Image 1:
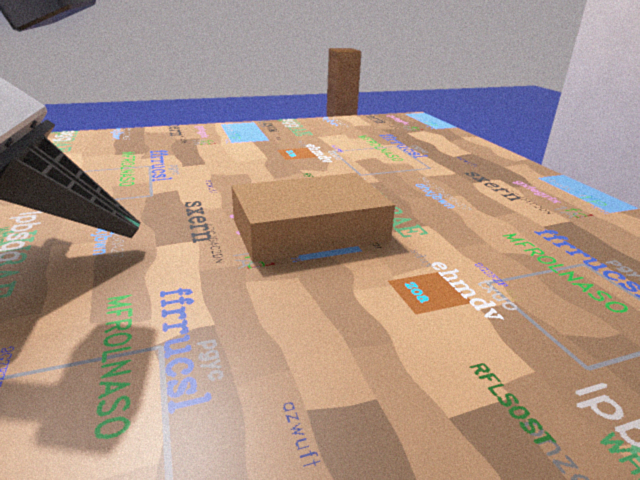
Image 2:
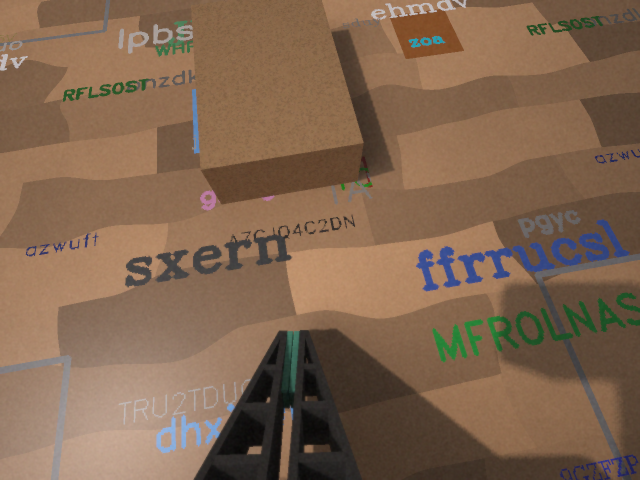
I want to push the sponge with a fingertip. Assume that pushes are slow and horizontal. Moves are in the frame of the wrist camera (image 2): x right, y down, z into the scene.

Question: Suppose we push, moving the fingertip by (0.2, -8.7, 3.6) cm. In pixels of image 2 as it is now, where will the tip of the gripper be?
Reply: (305, 114)

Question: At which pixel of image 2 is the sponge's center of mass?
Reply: (272, 91)

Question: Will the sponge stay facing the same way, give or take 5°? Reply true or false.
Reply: false
